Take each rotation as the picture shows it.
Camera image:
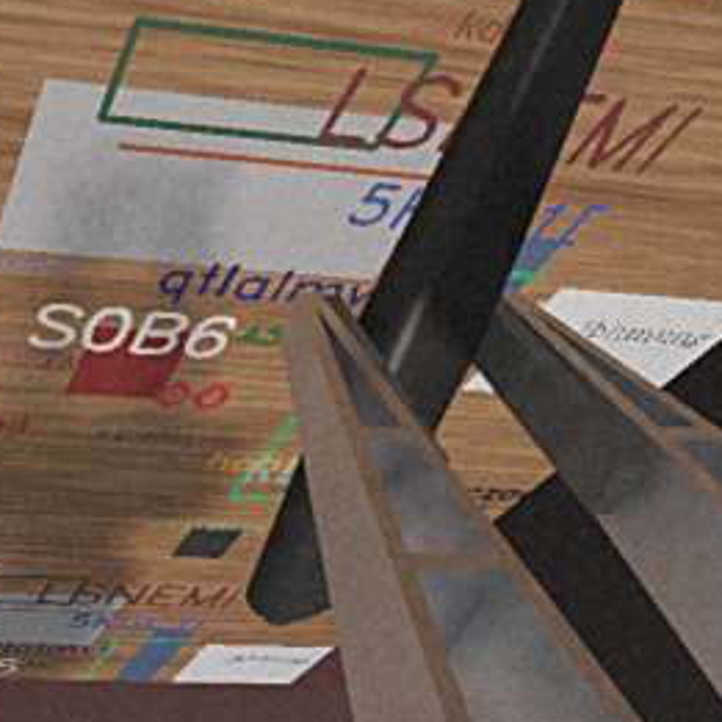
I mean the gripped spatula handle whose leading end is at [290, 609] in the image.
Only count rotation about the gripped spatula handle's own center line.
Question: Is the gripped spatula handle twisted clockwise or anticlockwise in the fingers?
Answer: Anticlockwise

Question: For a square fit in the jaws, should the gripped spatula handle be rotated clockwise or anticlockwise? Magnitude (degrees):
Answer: Clockwise, 18 deg
